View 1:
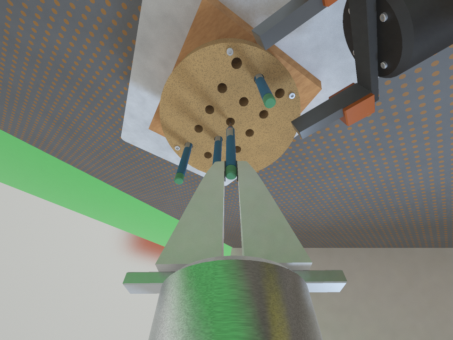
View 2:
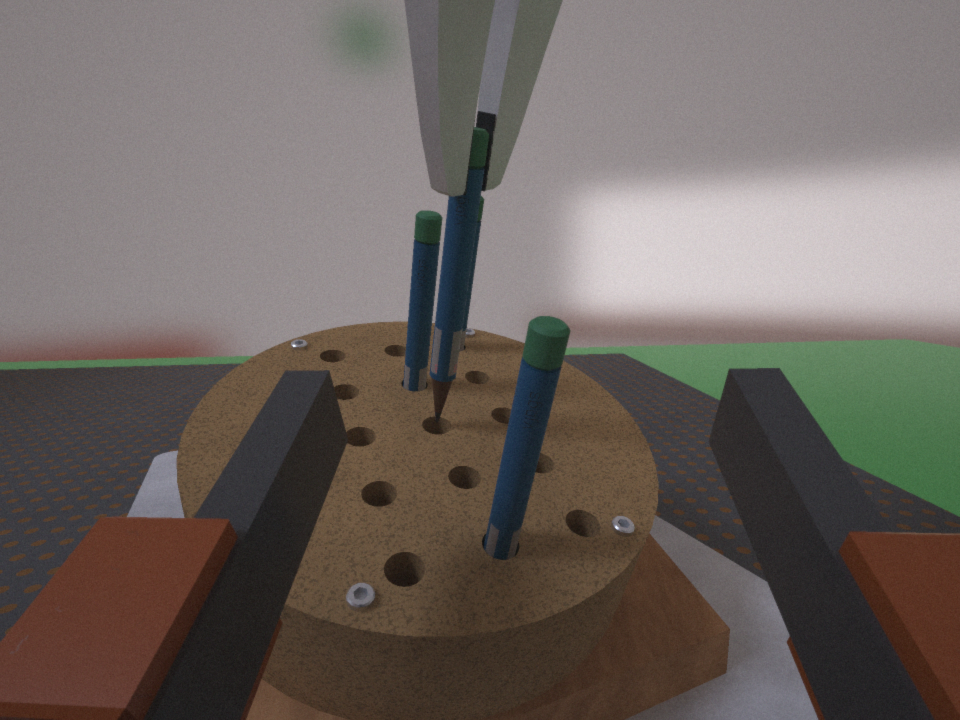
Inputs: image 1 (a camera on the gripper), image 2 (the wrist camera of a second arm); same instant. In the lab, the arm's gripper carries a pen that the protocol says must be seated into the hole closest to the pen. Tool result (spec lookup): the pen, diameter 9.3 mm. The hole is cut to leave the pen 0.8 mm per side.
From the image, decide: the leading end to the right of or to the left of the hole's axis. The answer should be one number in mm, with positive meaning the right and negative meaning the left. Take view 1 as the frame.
0

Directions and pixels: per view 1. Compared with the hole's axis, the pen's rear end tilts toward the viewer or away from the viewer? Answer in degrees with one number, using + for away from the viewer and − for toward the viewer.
0

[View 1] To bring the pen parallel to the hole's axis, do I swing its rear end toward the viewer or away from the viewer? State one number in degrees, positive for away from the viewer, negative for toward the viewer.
0
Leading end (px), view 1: [230, 122]
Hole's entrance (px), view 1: [230, 121]
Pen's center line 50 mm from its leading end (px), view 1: [230, 143]
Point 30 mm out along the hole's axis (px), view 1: [230, 133]
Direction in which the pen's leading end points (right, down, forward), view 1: [0.01, -0.61, 0.79]
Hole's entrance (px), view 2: [436, 425]
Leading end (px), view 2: [437, 421]
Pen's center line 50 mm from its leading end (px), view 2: [452, 297]
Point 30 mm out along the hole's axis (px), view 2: [444, 355]
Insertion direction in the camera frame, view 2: [-0.13, 0.86, 0.49]
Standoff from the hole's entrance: 2 mm
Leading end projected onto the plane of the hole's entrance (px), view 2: [436, 425]
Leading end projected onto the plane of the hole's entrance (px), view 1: [230, 121]
